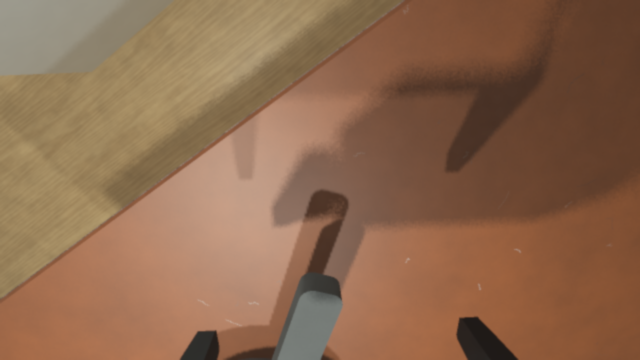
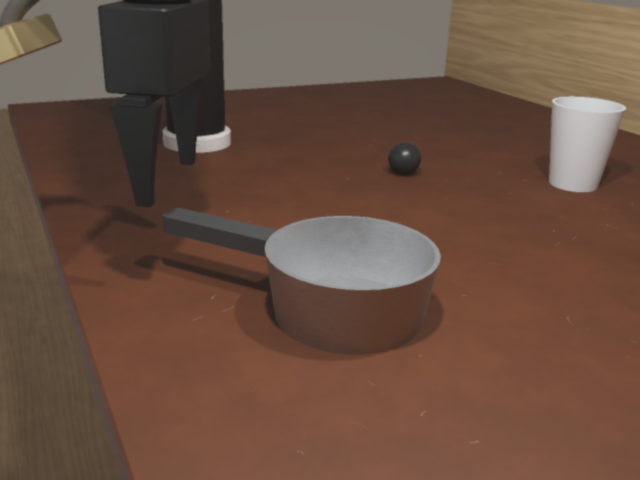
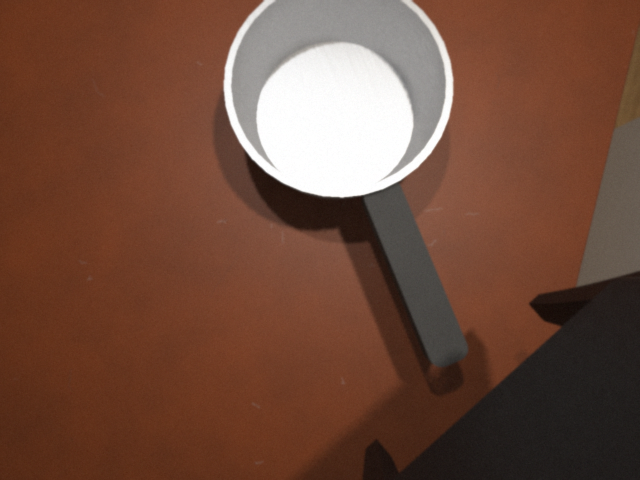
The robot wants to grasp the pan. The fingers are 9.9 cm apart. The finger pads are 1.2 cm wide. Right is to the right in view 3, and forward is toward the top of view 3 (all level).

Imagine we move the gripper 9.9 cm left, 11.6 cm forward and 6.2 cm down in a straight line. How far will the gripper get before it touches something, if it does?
About 9.4 cm
